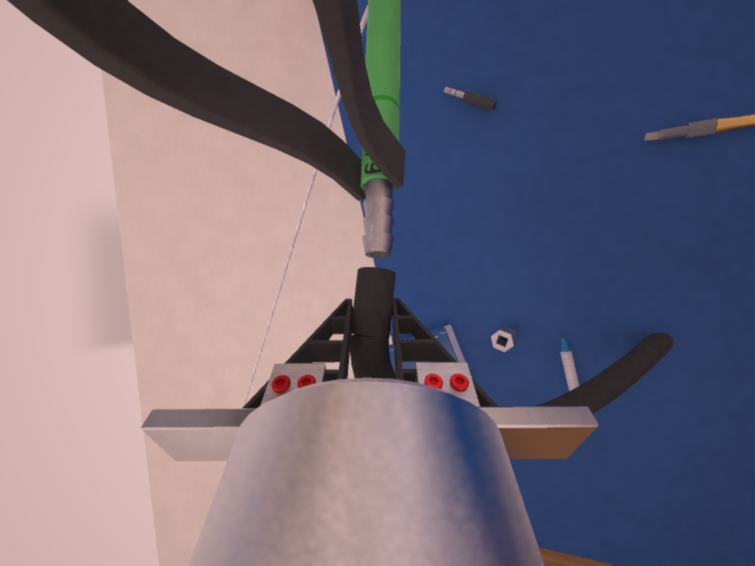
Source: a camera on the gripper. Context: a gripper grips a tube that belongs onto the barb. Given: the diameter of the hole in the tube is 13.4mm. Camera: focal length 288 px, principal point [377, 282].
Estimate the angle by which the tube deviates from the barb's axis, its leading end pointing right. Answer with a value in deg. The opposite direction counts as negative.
4
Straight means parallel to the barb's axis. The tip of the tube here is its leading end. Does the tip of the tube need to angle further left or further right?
Further left
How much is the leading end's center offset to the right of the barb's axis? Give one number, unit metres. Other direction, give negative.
-0.0004
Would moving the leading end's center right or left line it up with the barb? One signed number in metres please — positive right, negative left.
0.0004
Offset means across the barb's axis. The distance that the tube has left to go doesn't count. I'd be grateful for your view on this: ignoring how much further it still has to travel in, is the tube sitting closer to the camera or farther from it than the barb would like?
farther
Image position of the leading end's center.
[376, 271]
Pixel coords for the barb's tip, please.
[378, 254]
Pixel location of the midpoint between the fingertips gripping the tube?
[372, 304]
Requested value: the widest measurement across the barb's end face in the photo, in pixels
26 px
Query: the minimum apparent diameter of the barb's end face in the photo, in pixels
8 px
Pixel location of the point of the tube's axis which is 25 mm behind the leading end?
[370, 326]
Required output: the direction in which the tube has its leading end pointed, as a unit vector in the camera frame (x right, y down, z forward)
[0.10, -0.98, 0.16]
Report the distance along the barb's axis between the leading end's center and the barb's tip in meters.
0.0021 m
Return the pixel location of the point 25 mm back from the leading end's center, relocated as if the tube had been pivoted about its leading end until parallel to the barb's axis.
[375, 327]
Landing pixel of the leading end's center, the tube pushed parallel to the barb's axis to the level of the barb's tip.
[376, 266]
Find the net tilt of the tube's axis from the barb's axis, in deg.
5 deg
